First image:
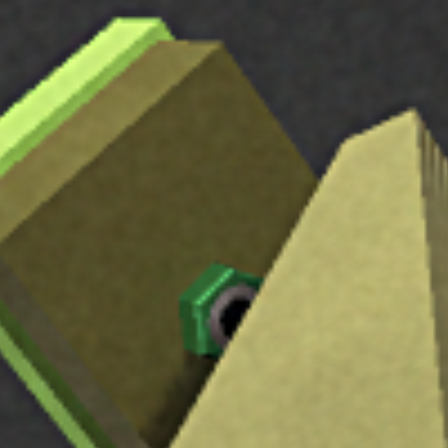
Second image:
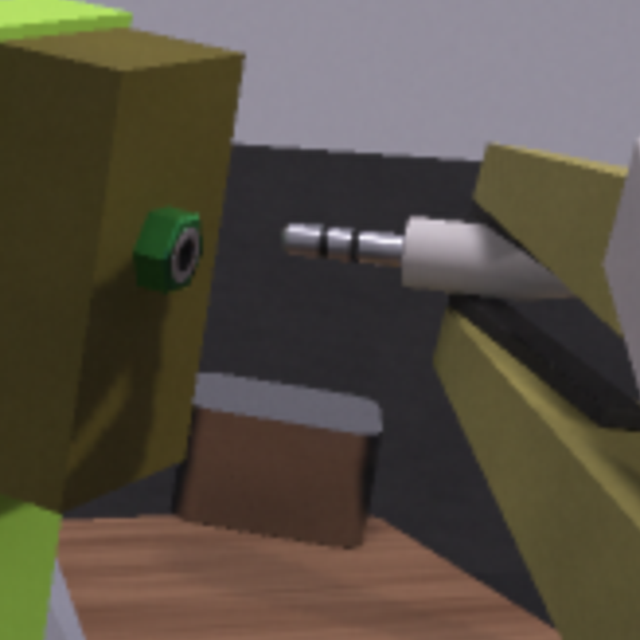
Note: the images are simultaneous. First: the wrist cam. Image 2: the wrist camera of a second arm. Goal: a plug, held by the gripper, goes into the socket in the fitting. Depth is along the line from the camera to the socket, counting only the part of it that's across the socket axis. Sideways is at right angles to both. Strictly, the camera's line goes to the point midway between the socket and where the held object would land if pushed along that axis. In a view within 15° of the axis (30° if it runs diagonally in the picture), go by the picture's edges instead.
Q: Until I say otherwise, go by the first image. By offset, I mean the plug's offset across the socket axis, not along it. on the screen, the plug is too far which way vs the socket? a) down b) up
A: b
